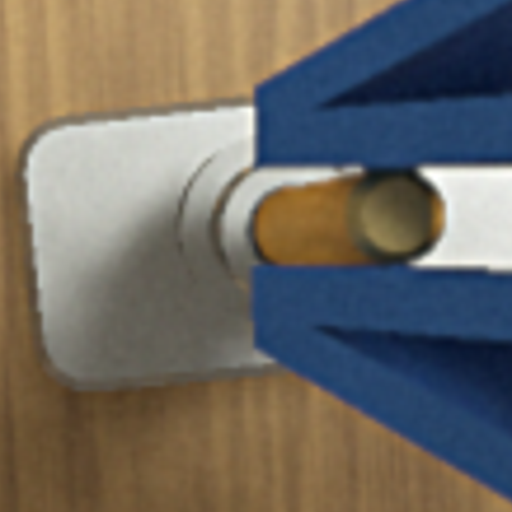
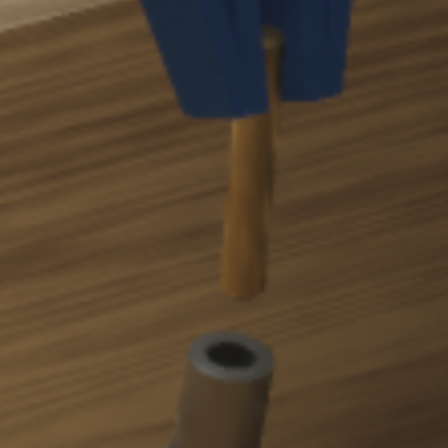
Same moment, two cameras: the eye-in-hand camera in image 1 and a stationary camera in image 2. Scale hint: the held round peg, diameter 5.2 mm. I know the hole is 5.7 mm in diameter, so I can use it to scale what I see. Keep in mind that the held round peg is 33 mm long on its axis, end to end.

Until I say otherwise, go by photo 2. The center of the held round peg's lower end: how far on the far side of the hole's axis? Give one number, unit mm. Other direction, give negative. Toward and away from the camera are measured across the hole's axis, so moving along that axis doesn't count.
-0.6
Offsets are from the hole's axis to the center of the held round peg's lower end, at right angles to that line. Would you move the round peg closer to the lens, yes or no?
No
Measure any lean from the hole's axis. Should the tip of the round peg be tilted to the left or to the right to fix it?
The tip should be tilted to the left.
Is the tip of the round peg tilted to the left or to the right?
The tip is tilted to the right.
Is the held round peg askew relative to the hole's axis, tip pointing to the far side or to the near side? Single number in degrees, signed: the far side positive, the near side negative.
-4
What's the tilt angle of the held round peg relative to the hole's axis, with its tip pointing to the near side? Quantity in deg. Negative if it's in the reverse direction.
+4
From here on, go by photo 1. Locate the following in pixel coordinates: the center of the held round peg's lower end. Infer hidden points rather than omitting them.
[294, 227]
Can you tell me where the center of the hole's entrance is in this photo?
[294, 231]
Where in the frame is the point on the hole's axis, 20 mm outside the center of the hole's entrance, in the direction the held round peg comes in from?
[313, 235]
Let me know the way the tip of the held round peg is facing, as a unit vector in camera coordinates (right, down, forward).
[0.03, 0.03, 1.00]
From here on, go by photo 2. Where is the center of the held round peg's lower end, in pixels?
[242, 292]
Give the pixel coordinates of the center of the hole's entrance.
[231, 353]
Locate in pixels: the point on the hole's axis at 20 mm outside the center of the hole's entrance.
[257, 209]
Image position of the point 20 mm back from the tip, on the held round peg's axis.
[254, 137]
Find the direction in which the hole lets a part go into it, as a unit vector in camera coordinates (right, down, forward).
[-0.01, 0.77, 0.63]
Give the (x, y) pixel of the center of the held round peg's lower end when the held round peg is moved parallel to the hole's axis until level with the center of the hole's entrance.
[231, 356]
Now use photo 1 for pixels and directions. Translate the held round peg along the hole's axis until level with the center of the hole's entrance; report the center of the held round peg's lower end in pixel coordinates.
[287, 225]
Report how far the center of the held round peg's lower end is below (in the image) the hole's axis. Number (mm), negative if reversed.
-0.4
